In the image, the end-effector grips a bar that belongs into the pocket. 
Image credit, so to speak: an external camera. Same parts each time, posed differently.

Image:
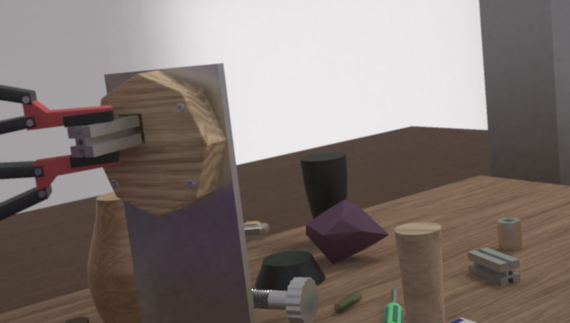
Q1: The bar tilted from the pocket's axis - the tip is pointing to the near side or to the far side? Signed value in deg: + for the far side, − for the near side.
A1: 0
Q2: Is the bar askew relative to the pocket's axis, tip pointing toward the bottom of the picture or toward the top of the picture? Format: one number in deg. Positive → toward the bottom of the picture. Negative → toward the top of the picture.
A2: 0
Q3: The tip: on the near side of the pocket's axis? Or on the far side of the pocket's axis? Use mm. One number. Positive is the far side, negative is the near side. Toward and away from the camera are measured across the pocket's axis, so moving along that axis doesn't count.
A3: 0

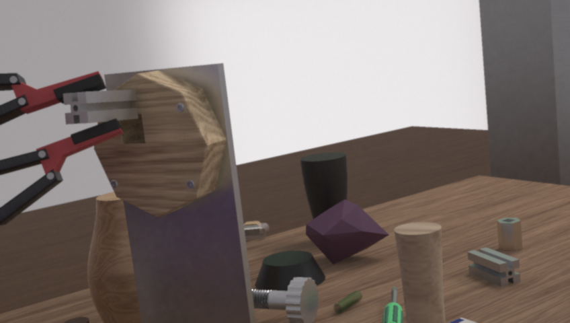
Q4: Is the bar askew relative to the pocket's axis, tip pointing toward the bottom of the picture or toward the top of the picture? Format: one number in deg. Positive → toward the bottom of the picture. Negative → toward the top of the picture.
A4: 5
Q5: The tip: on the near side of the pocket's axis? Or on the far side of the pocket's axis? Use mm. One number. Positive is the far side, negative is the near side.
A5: -3

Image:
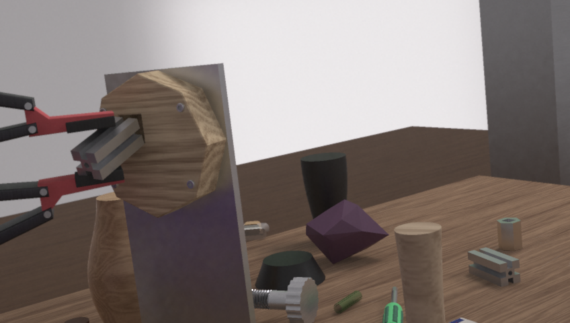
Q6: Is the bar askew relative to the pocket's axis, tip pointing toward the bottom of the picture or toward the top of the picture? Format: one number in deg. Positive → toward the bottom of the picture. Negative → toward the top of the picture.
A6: -19
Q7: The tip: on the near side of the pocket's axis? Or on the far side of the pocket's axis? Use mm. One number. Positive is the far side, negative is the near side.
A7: -2

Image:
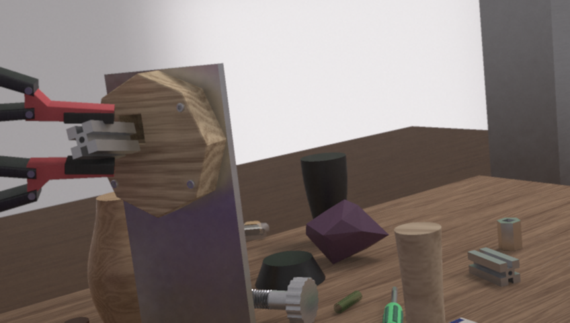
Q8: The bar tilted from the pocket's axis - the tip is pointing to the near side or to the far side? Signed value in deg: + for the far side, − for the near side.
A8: 9
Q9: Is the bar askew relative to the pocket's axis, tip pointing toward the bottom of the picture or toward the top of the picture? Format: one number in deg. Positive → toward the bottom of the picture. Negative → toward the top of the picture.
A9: 9
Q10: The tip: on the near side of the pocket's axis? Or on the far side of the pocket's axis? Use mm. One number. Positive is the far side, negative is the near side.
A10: -1

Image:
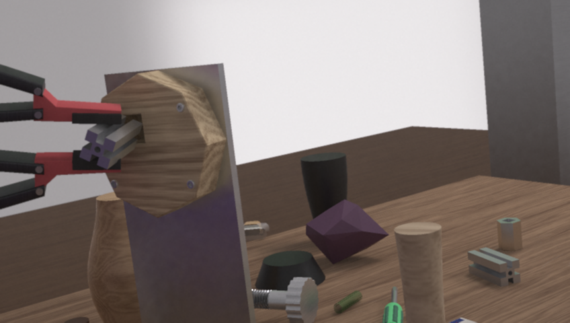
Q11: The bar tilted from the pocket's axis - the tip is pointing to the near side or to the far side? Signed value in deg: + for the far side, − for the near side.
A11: 17
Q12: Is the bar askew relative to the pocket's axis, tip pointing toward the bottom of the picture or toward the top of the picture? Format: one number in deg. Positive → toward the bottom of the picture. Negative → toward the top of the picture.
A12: -9
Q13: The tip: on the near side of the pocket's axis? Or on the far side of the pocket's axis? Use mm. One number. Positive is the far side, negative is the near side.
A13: 2

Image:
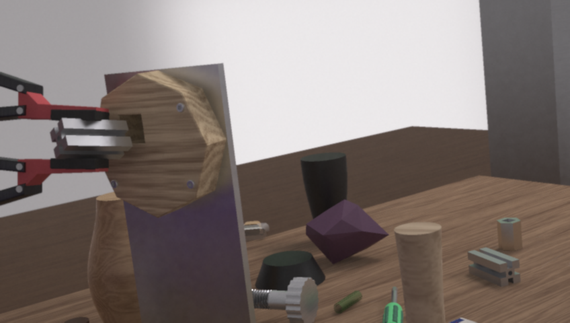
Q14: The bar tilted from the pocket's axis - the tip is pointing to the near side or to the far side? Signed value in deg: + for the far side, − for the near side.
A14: -16
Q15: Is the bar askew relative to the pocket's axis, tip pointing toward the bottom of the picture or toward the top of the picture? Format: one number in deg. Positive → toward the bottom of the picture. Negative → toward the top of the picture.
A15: 14
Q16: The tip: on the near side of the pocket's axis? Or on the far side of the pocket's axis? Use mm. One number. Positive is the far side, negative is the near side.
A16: 4

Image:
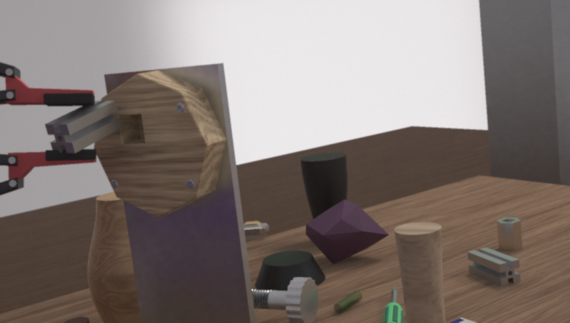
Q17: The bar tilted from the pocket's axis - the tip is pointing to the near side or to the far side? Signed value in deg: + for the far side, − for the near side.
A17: -2
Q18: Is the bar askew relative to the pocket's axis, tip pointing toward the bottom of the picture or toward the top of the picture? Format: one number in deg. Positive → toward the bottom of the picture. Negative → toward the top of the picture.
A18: -11
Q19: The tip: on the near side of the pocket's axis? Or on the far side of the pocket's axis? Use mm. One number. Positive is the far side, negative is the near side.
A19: 12

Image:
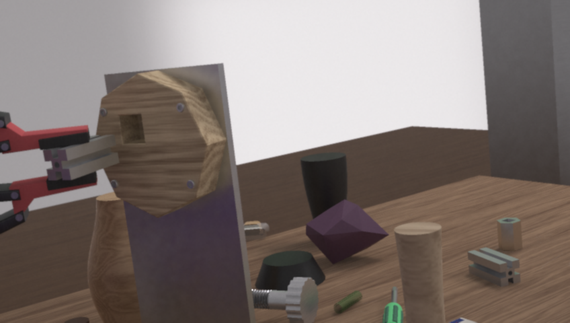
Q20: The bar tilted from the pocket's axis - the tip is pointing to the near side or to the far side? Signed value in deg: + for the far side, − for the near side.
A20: 1
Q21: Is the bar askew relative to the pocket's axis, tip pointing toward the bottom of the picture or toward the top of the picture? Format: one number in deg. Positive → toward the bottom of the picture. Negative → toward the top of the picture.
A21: -2
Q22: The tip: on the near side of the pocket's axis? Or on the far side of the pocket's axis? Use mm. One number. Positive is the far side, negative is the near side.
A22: 14
